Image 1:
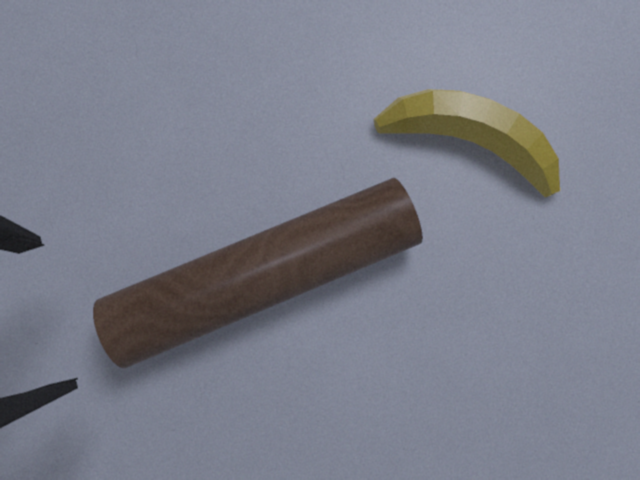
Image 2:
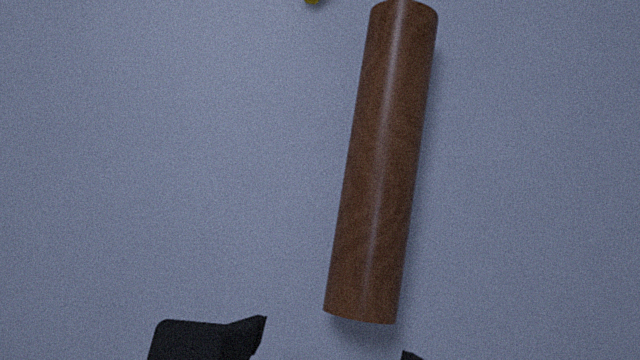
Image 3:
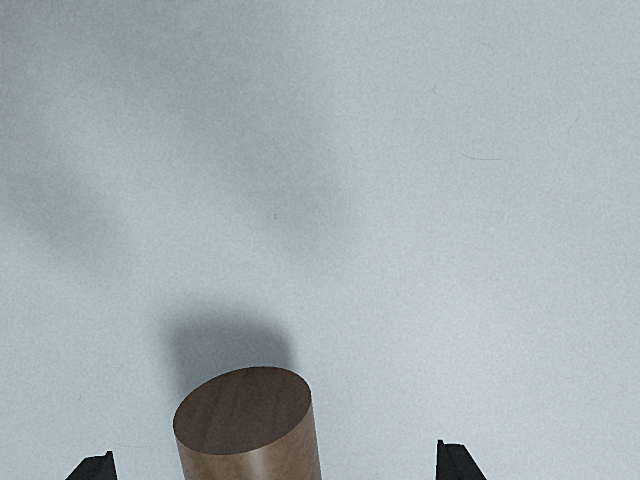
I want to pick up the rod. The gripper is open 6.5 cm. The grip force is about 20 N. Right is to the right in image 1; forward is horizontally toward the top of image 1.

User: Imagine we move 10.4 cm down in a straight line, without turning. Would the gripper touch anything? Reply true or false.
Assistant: true
